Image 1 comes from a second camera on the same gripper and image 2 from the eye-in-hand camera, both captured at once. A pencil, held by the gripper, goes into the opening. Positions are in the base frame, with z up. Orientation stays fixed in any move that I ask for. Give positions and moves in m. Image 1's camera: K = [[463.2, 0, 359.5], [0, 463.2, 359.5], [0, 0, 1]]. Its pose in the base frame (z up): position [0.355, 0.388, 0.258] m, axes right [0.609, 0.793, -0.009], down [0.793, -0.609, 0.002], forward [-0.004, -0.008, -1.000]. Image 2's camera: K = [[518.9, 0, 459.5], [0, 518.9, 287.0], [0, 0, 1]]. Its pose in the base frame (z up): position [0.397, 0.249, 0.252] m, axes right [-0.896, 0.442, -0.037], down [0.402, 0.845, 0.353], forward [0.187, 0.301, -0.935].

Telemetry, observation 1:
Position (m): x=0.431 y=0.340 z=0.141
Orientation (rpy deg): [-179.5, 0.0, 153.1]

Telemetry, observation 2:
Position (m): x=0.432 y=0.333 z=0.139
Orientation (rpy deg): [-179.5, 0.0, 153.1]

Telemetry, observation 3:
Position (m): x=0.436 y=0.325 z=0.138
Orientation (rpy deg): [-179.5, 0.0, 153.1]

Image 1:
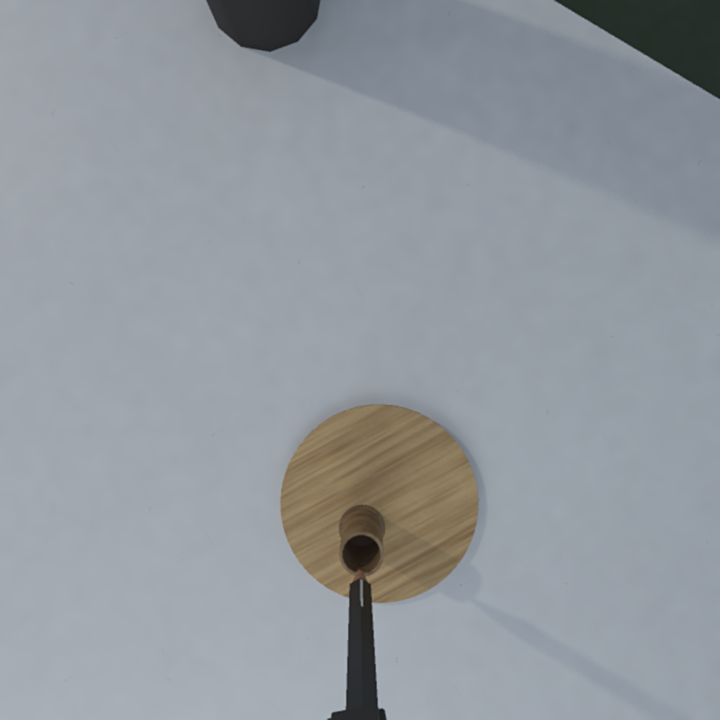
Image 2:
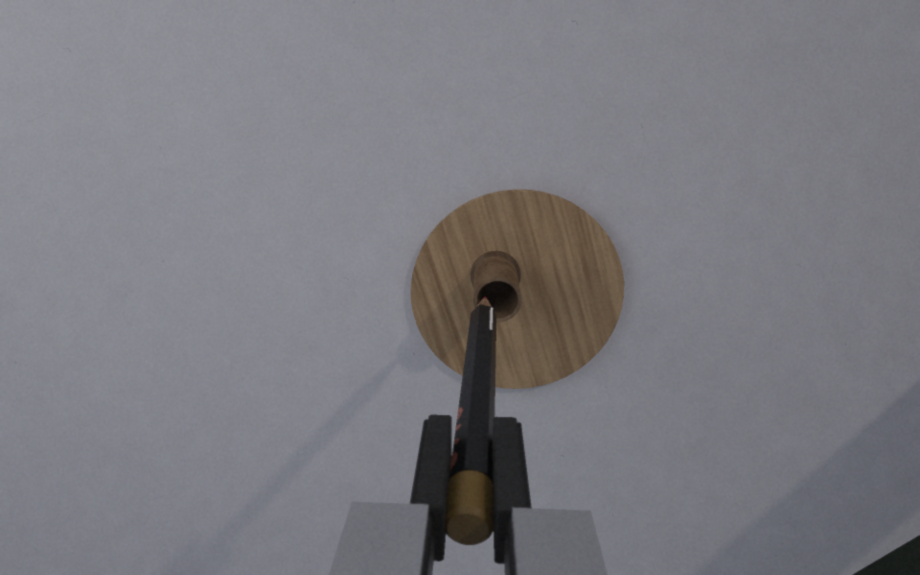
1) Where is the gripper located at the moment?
x=0.436 y=0.325 z=0.138

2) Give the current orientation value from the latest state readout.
[-179.5, 0.0, 153.1]
